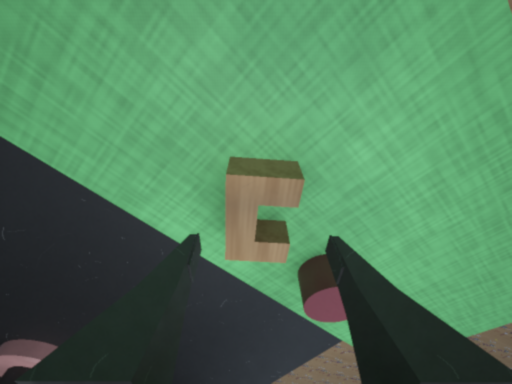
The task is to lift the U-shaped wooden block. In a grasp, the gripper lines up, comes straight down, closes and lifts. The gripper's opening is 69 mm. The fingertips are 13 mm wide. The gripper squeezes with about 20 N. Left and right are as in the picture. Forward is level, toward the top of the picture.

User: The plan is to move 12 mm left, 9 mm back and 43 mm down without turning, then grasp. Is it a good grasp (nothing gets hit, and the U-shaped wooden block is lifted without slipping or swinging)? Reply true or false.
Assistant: true

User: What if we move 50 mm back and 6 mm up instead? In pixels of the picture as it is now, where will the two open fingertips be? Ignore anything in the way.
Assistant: (209, 304) and (316, 305)

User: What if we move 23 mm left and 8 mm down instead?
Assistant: (162, 231) and (282, 232)

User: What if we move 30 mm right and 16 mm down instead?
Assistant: (255, 221) and (368, 223)
